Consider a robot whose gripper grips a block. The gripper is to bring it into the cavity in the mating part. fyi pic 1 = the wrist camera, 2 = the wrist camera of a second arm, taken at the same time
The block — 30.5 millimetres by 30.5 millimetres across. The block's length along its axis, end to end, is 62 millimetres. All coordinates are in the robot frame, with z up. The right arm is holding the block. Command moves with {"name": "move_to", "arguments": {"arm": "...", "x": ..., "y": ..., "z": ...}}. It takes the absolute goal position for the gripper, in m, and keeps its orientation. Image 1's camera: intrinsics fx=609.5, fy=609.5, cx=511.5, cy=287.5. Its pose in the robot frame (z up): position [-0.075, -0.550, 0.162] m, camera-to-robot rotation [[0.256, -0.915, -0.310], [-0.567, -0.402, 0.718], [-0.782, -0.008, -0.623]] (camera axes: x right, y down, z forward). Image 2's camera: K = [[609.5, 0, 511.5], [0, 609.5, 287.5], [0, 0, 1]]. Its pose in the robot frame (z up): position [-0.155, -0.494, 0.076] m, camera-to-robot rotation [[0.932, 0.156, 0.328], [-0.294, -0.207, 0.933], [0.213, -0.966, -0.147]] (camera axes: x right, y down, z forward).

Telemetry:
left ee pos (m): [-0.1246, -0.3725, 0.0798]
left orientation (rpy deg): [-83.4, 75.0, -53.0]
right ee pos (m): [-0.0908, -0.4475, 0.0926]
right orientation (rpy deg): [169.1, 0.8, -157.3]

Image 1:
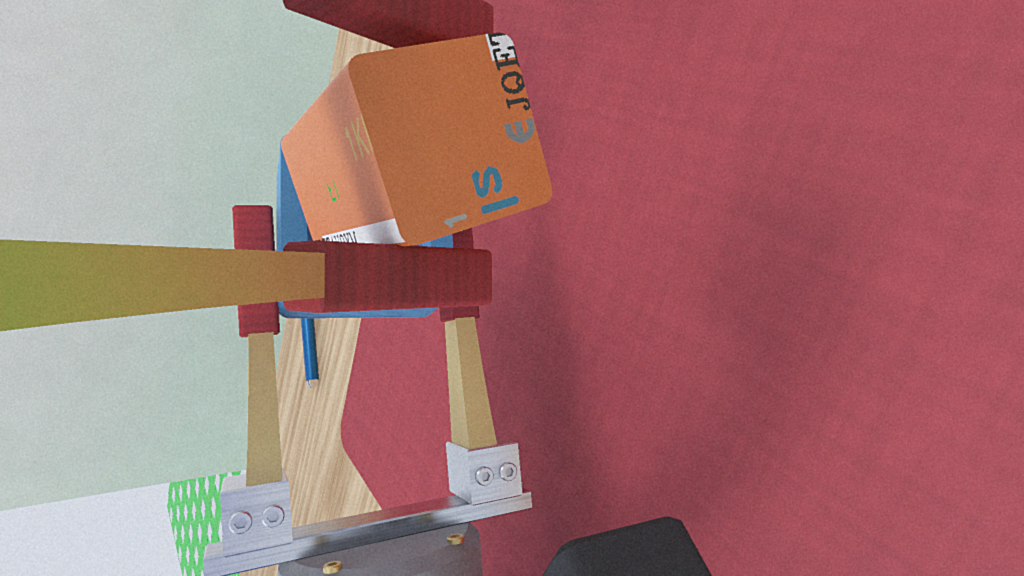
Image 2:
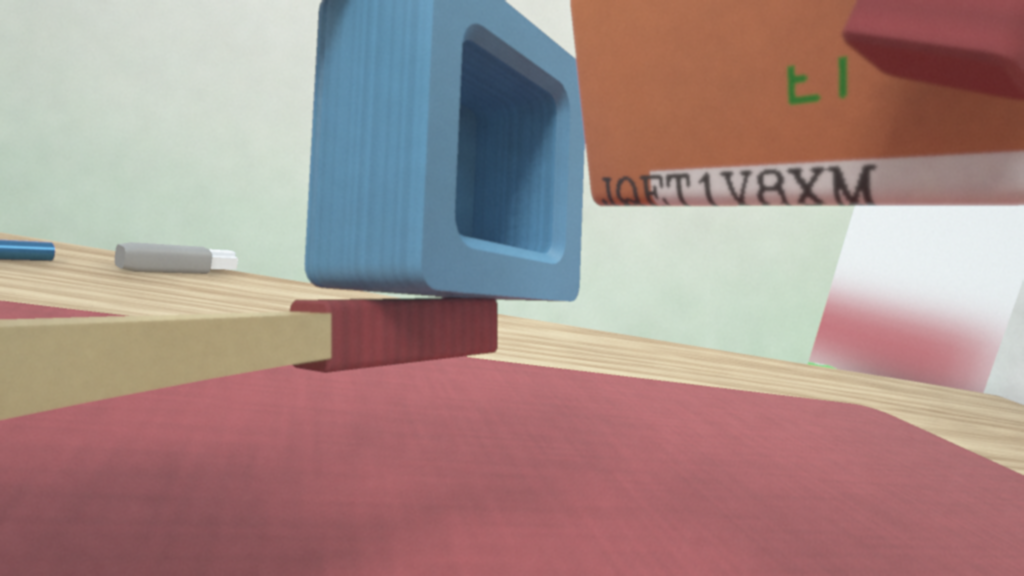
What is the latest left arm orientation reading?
[-83.4, 75.0, -53.0]
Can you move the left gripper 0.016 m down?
{"name": "move_to", "arguments": {"arm": "left", "x": -0.1246, "y": -0.3725, "z": 0.0638}}
